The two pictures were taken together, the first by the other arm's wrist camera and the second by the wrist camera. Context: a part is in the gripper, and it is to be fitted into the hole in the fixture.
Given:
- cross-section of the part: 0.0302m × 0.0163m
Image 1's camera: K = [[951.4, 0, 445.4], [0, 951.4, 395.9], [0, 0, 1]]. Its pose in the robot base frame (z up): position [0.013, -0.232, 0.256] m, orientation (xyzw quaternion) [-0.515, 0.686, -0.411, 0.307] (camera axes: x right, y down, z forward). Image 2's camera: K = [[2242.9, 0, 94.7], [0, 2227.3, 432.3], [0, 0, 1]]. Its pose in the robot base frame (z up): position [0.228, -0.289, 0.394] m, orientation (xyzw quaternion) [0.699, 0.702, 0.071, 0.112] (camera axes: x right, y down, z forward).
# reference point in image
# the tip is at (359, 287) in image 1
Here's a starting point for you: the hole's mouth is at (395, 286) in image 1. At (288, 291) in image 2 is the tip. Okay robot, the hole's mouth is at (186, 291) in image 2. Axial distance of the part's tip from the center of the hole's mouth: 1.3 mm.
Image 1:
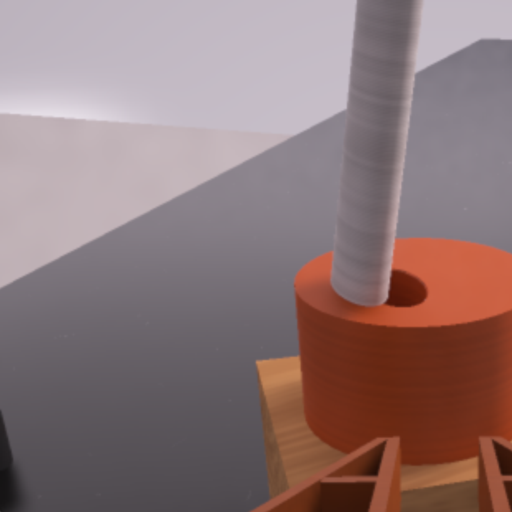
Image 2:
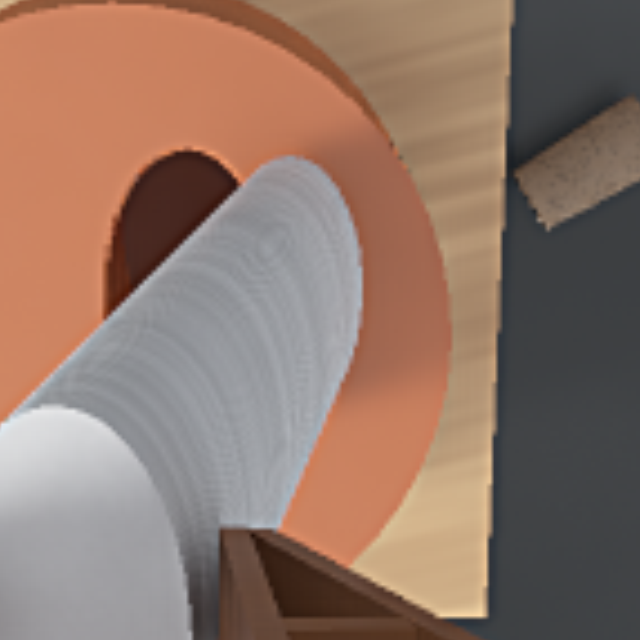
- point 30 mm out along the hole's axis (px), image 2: (180, 351)
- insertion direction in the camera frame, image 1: [0.00, 0.88, 0.47]

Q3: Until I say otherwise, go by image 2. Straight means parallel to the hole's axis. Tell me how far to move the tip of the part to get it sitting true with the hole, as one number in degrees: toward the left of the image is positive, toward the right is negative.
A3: 8°

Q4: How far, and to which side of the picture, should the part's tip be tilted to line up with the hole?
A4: 8° to the left
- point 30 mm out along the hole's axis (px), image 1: (392, 189)
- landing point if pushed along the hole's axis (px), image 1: (359, 291)
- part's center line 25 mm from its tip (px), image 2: (258, 337)
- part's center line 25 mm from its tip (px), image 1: (367, 205)

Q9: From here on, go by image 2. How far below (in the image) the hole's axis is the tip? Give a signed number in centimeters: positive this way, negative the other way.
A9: 0.0
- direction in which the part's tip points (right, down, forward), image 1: [-0.14, 0.89, 0.44]

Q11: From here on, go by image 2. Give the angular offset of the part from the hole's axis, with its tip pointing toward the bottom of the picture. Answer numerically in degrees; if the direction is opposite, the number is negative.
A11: 1

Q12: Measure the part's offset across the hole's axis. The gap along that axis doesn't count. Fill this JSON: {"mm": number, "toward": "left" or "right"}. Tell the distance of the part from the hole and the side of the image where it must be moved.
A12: {"mm": 11, "toward": "left"}
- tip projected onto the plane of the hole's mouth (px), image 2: (287, 289)
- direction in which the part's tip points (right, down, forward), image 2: [0.20, -0.24, 0.95]
